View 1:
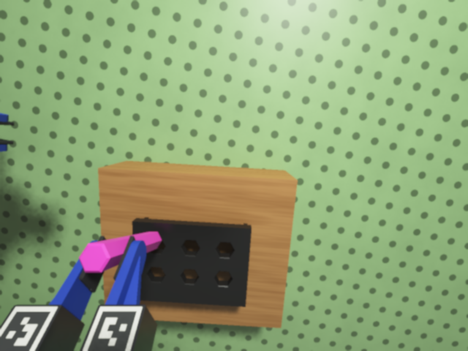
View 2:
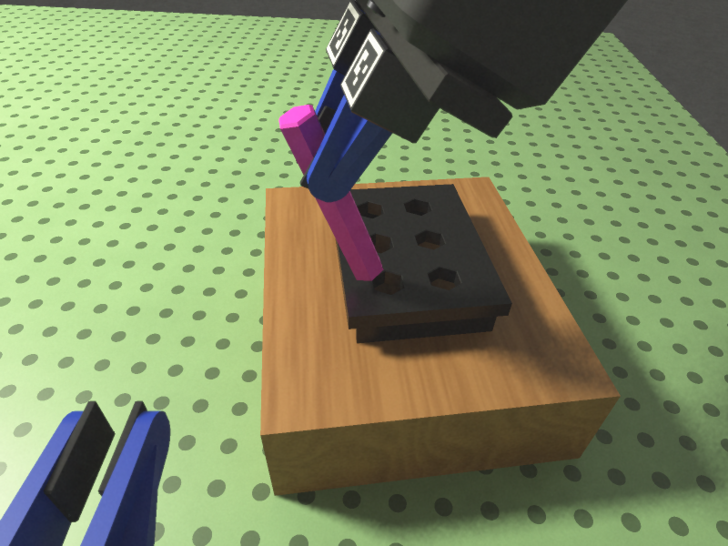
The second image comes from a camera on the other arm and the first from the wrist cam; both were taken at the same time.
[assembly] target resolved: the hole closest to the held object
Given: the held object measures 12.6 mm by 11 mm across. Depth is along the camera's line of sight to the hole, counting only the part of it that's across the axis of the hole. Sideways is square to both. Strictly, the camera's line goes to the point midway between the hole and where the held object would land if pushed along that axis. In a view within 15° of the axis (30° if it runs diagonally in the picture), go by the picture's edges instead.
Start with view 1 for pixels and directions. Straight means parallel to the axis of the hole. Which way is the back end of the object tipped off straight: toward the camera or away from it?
The back end is tipped toward the camera.
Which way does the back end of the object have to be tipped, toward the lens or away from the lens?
Away from the lens
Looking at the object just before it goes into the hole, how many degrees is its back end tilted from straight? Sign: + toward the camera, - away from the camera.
+17°
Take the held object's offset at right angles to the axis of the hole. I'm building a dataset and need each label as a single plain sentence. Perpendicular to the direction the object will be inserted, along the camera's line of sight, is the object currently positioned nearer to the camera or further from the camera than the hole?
It is positioned nearer to the camera.
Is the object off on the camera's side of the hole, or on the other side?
the camera's side
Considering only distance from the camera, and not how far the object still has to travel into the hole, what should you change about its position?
Move it farther from the camera
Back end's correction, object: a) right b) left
a
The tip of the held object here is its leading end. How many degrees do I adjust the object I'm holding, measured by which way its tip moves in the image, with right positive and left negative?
-11°
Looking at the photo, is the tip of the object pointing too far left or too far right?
It's pointing too far right.
